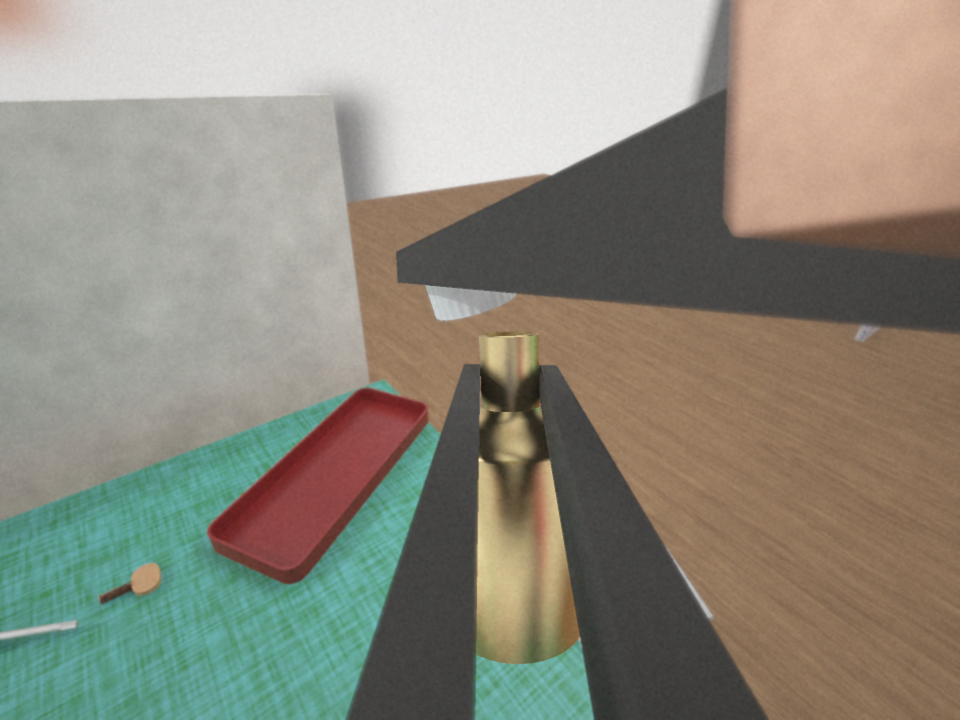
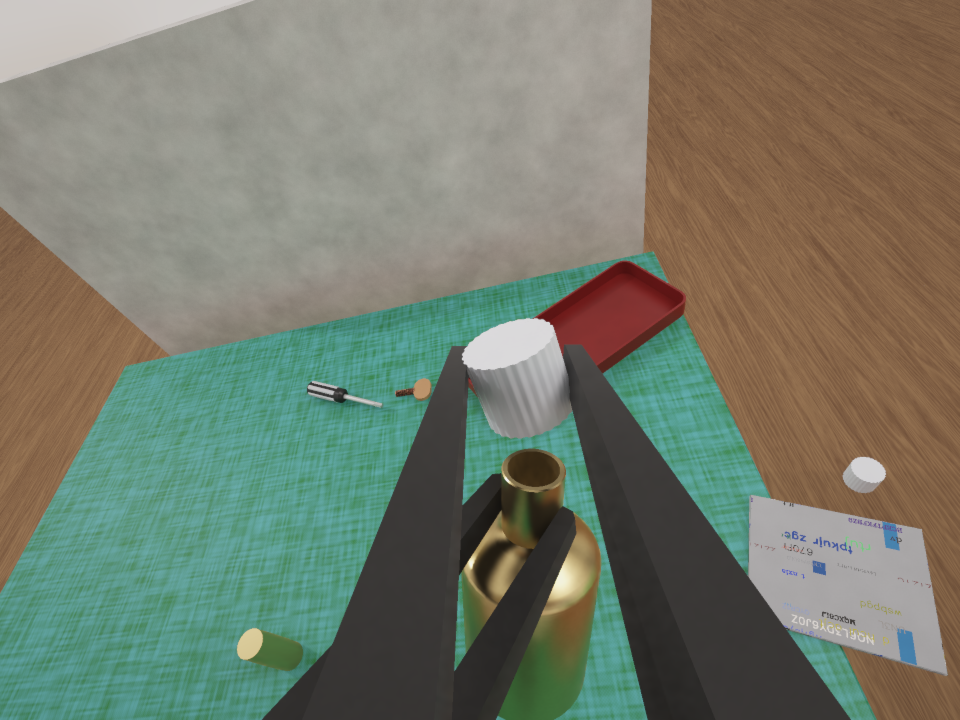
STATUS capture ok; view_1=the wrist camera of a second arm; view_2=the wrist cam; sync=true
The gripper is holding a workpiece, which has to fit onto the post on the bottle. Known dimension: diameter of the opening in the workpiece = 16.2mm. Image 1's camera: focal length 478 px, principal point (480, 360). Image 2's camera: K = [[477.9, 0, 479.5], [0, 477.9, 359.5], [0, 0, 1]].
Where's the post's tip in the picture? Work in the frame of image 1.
(508, 333)
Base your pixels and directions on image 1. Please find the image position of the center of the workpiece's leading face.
(475, 305)
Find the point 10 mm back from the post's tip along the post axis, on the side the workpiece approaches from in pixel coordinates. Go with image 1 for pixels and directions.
(507, 292)
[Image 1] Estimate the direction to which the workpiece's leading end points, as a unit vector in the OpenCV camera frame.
[0.28, 0.91, 0.31]
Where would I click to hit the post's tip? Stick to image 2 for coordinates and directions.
(533, 468)
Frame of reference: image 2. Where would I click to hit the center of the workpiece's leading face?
(530, 408)
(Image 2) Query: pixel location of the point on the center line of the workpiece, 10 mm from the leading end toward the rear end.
(518, 375)
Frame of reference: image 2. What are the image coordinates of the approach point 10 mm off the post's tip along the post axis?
(535, 432)
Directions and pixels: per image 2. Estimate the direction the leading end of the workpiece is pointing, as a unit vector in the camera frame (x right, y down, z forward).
[0.33, 0.83, 0.45]
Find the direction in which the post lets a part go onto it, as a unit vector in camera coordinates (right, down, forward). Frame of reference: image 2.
[0.02, 0.88, 0.48]
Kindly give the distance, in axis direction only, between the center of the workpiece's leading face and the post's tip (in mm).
6.9
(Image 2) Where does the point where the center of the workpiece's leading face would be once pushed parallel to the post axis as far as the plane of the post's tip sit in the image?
(530, 431)
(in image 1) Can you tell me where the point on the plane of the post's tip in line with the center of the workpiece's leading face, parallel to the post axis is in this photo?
(476, 331)
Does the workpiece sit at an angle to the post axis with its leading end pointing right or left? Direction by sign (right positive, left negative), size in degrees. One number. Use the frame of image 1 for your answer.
14
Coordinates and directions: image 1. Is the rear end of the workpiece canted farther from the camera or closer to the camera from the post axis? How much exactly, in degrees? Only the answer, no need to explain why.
11 deg closer
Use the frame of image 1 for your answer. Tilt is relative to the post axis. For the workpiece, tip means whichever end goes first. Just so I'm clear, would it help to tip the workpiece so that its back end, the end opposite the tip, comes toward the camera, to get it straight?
No
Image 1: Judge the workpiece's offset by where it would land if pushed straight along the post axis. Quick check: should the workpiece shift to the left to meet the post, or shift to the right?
It should shift to the right.
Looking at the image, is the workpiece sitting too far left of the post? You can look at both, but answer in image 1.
Yes
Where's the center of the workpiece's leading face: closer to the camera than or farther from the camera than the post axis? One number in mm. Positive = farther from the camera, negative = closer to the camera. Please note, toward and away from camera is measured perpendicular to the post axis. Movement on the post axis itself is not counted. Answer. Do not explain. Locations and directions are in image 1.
11.1
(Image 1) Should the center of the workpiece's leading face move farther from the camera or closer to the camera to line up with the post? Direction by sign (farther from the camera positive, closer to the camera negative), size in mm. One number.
-11.1
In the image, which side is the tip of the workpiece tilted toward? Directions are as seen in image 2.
Right
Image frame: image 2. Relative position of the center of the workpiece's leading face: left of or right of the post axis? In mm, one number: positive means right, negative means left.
-1.2
